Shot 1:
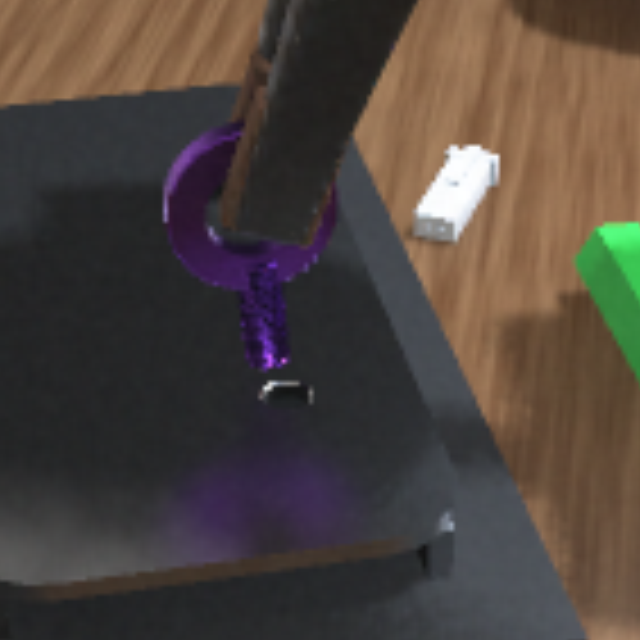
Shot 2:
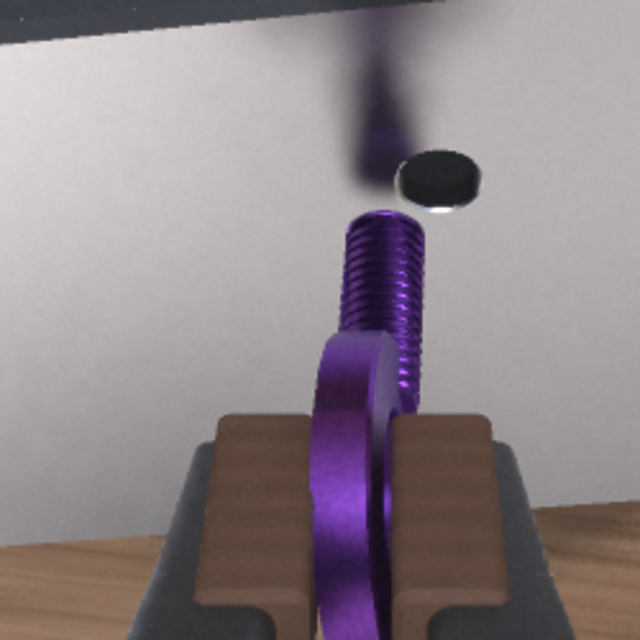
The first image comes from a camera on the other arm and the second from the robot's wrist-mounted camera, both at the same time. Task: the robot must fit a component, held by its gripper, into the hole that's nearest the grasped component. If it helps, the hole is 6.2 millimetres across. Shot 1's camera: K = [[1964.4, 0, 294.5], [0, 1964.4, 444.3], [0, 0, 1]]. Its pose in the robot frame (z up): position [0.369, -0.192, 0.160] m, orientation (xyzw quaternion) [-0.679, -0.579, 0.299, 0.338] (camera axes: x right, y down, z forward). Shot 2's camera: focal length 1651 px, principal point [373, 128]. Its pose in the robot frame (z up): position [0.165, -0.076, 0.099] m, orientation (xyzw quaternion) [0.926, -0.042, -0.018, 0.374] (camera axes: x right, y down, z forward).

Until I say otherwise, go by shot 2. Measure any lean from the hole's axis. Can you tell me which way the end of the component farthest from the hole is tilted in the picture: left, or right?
Left

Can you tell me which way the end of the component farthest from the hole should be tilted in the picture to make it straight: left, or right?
Right

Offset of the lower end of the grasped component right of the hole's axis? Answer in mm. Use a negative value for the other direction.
-4.0

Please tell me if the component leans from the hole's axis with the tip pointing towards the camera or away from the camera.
towards

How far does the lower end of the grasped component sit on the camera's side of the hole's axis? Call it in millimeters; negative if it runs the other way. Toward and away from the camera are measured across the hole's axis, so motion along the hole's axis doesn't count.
-2.0

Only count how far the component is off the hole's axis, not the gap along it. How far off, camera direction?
2.0 mm too far from the camera.
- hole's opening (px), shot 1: [286, 394]
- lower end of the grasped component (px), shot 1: [268, 358]
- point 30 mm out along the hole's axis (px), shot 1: [282, 191]
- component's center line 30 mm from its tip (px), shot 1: [244, 148]
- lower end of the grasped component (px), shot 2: [385, 233]
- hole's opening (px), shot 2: [439, 181]
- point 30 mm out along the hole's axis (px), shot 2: [452, 535]
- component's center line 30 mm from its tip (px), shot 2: [363, 617]
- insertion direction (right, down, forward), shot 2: [0.00, -0.69, 0.72]
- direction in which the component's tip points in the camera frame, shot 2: [0.05, -0.74, 0.67]
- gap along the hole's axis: 3.2 mm
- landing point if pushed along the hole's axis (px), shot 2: [385, 201]
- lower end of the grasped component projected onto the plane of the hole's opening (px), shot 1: [268, 378]

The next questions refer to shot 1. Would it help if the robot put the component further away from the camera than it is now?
No

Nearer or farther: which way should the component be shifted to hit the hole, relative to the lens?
Nearer

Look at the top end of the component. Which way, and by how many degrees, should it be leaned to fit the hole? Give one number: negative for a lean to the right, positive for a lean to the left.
-4°

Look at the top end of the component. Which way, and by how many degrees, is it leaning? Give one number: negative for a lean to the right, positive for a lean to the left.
+4°
